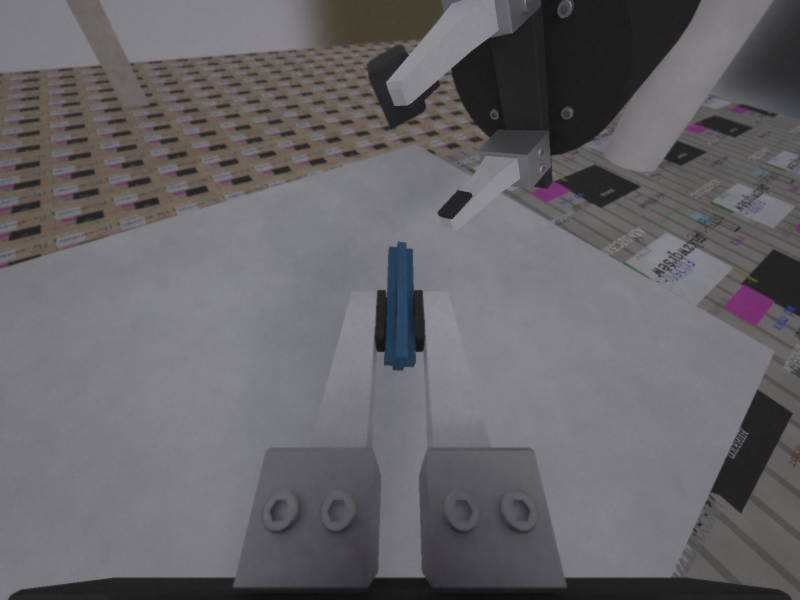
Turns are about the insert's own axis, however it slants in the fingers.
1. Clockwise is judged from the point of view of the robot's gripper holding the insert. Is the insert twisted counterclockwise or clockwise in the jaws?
Clockwise
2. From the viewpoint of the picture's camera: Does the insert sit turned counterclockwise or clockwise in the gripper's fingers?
Clockwise
